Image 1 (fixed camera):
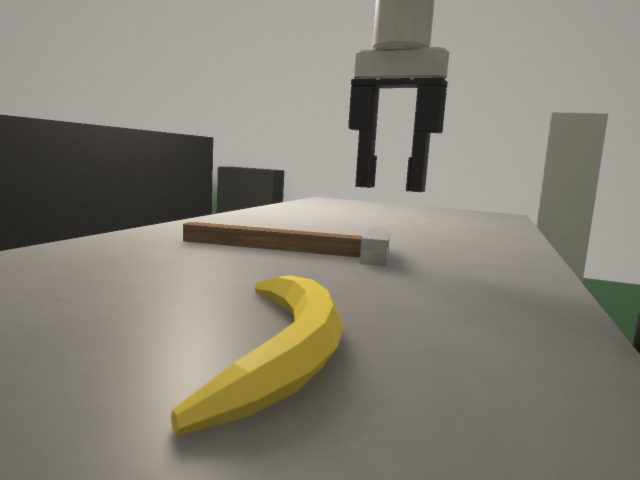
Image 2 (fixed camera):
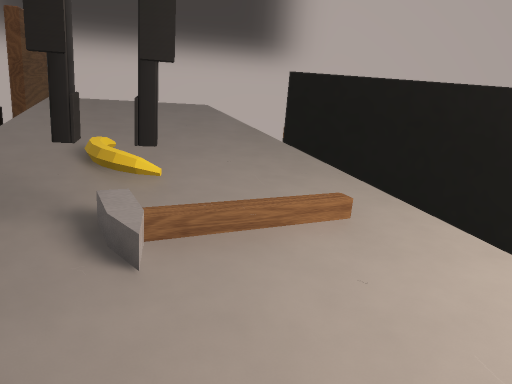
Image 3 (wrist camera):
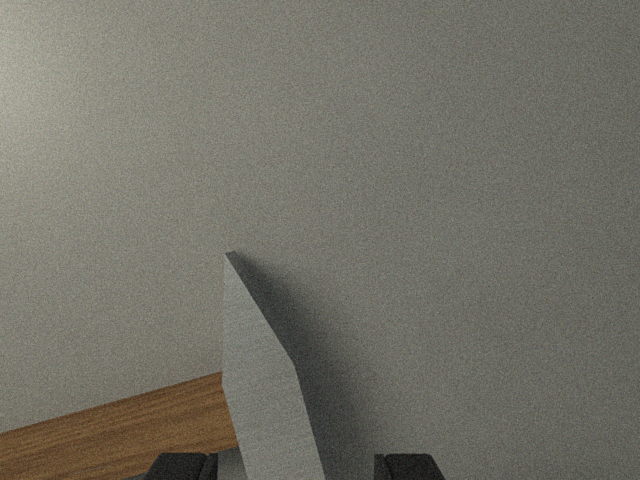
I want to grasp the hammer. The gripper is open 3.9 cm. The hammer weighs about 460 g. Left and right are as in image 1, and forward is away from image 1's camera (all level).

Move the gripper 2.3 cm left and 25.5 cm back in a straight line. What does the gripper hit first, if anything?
Nothing
